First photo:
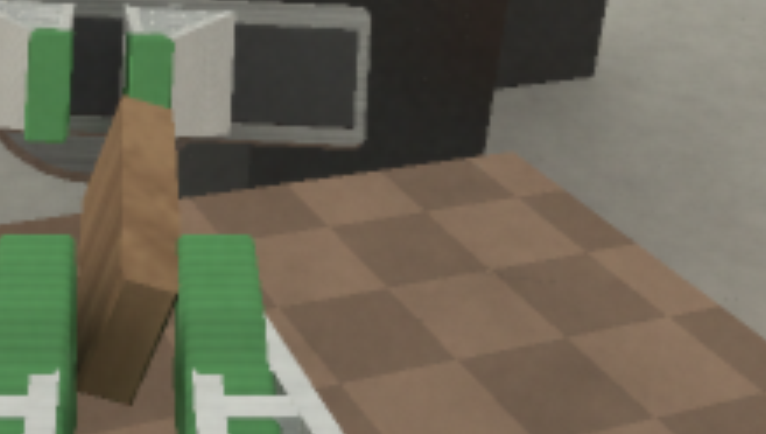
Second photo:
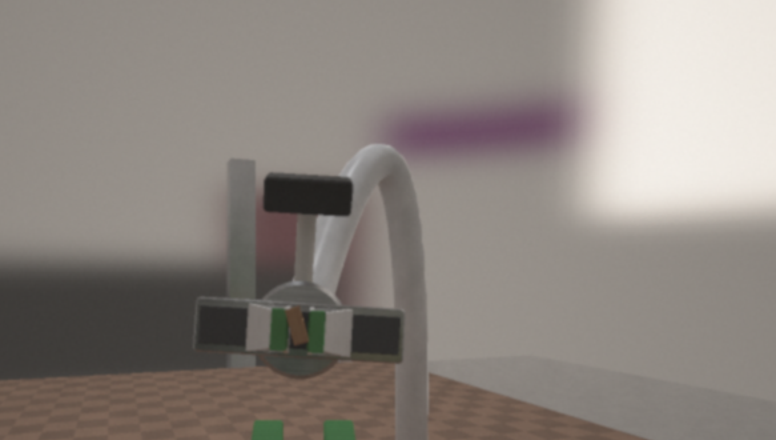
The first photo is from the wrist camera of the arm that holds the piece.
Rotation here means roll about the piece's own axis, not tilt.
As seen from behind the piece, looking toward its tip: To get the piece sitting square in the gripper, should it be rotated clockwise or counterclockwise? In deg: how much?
Counterclockwise, 18.6°

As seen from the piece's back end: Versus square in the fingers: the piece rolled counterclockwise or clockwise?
Clockwise

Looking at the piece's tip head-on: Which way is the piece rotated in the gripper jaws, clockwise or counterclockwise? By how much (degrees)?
Counterclockwise, 18.6°
